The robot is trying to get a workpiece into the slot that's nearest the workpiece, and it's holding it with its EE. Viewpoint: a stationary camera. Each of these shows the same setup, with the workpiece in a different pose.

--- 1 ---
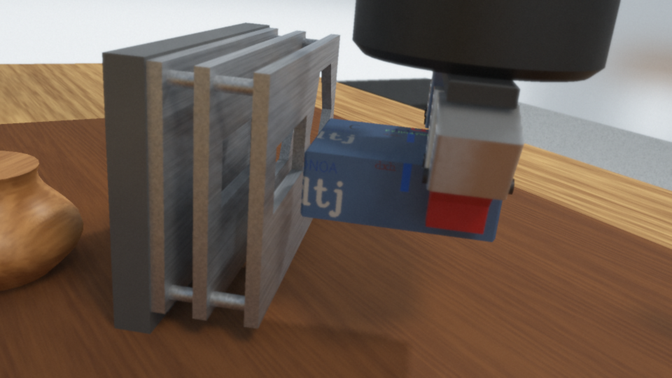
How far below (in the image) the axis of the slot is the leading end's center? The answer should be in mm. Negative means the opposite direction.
-0.3
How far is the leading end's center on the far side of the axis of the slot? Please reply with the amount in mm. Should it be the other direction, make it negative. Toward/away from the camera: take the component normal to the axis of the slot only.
+0.2
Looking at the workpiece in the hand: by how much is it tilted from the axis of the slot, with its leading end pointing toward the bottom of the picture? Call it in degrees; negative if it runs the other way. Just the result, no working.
0
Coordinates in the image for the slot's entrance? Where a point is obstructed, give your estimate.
(291, 160)
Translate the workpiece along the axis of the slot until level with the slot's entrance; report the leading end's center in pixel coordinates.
(291, 159)

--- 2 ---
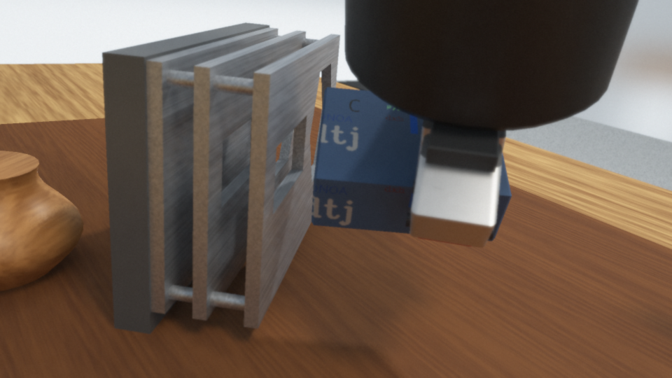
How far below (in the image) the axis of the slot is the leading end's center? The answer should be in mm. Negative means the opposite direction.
-4.0
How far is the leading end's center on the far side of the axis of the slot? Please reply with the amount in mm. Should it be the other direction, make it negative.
-1.4
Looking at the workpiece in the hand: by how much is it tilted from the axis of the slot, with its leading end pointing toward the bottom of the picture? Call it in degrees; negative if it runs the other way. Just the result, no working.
+2
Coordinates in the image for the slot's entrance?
(291, 160)
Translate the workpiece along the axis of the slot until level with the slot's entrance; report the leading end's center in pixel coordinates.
(292, 149)

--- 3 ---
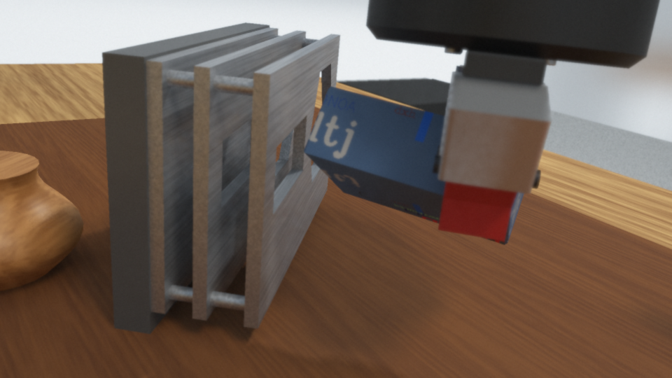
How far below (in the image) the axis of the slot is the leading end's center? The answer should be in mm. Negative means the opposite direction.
-7.7
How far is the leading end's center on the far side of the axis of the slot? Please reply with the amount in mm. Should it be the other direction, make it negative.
-8.9
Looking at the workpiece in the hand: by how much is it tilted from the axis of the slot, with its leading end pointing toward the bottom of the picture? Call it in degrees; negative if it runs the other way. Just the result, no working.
-9
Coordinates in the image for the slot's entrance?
(291, 160)
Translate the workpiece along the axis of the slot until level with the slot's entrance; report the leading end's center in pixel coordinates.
(289, 138)

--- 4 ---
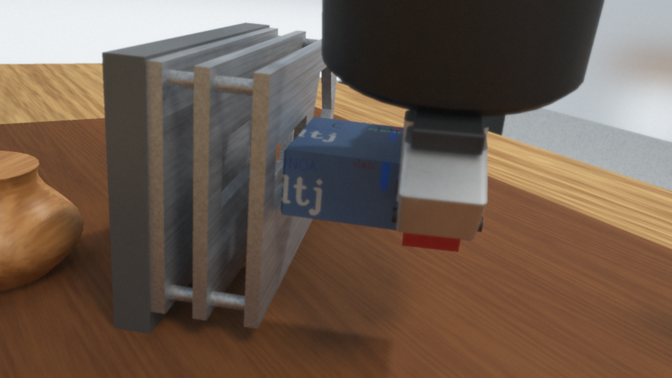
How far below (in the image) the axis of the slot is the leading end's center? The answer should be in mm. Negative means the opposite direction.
0.0
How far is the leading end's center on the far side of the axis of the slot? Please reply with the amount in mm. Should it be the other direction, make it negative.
-0.3
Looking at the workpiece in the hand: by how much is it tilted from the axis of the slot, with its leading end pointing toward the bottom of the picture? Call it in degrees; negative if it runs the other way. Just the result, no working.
0
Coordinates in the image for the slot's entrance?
(291, 160)
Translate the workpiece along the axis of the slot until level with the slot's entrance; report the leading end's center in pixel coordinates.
(291, 160)

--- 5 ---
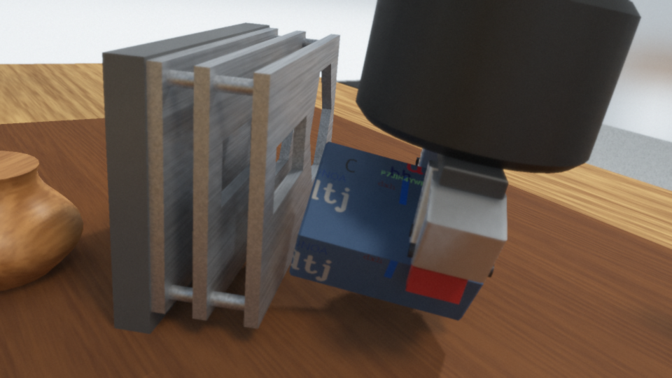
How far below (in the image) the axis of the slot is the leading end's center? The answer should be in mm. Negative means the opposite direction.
+15.6
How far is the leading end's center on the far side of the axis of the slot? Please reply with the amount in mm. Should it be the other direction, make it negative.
+5.0
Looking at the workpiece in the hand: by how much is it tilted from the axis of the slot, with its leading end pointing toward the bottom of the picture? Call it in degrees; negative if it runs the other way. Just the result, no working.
-8
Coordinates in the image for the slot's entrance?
(291, 160)
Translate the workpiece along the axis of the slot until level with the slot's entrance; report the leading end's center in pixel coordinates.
(288, 202)

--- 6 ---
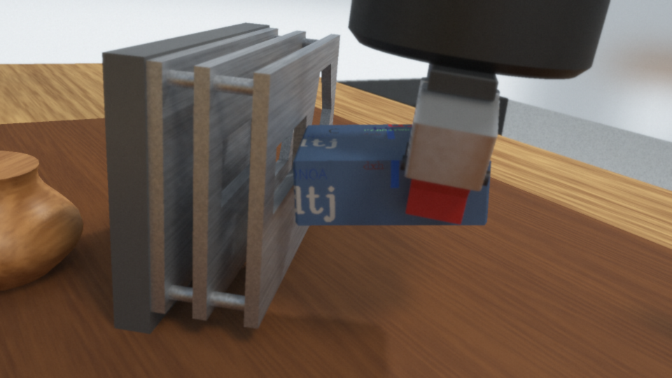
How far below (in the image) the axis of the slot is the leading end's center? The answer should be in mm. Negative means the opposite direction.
+3.4
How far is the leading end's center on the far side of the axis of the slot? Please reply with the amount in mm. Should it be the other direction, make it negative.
+2.2
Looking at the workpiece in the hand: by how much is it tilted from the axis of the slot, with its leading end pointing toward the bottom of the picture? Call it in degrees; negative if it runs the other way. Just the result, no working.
+8
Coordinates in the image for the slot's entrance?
(291, 160)
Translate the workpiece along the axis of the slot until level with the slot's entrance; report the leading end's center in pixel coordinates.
(291, 169)

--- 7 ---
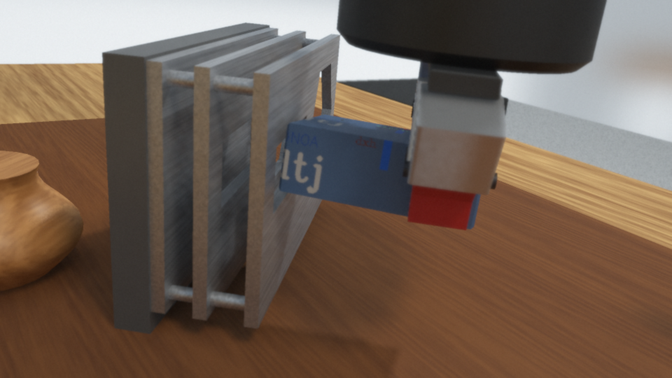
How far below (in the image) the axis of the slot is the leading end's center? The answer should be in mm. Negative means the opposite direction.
-4.8
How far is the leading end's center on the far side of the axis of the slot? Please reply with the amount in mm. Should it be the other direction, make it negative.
-0.3
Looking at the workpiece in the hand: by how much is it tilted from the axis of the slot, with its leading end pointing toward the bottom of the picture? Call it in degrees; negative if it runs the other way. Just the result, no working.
-3
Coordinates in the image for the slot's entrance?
(291, 160)
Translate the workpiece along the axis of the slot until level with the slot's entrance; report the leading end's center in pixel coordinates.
(292, 147)

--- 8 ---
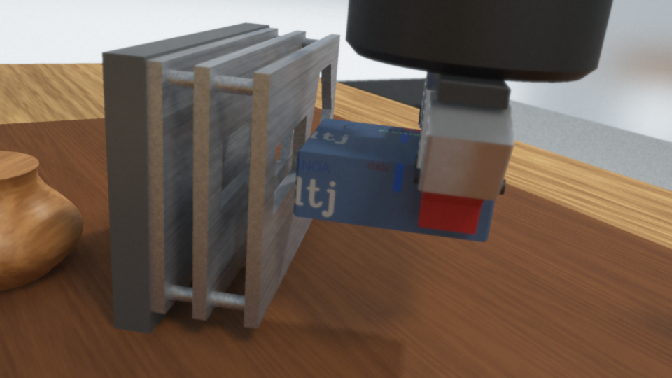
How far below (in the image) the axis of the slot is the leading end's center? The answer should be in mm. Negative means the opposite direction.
0.0
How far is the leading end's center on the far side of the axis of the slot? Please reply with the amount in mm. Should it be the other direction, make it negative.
0.0
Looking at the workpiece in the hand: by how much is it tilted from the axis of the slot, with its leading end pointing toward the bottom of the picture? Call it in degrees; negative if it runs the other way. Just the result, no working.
0
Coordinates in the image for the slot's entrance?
(291, 160)
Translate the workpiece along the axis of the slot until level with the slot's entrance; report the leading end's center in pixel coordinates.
(291, 160)
